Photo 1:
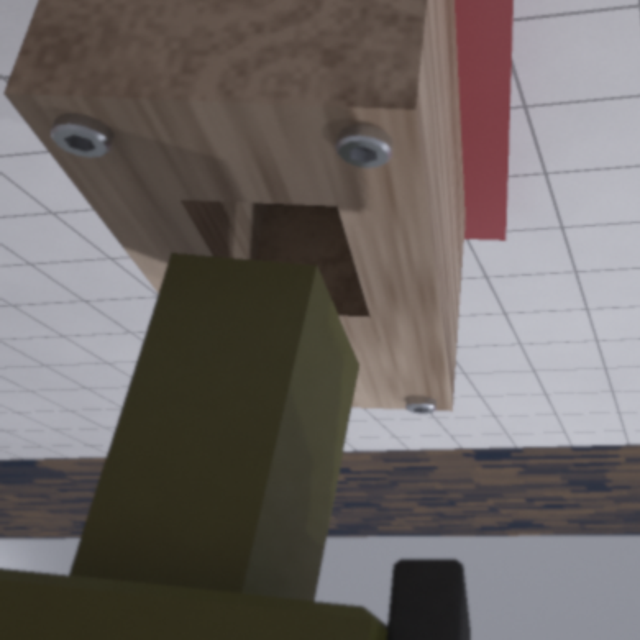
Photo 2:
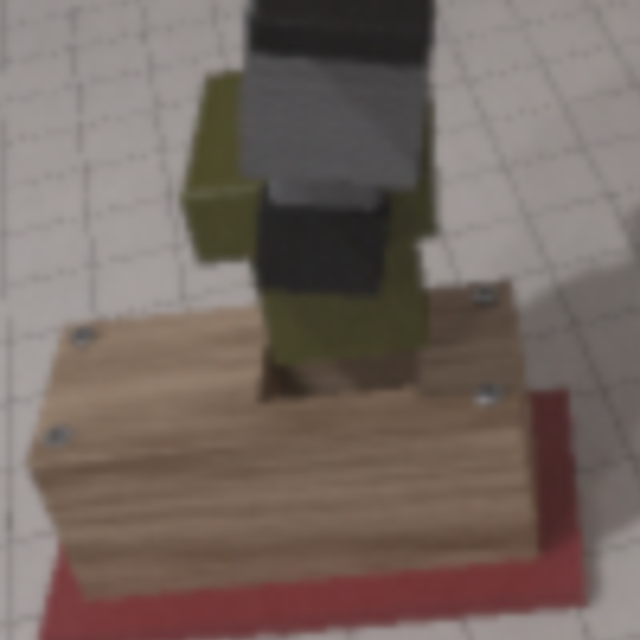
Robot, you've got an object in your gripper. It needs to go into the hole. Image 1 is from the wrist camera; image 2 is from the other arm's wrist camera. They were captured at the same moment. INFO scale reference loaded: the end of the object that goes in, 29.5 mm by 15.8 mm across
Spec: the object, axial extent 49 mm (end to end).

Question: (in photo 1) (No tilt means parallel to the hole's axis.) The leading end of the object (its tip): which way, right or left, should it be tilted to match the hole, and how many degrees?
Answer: Left, 4°
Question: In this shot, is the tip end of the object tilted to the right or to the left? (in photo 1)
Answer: It's tilted to the right.
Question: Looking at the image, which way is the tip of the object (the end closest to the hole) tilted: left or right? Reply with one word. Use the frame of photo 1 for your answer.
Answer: right
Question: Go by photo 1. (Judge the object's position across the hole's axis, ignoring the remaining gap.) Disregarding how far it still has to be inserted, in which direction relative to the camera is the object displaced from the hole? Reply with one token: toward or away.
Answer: toward
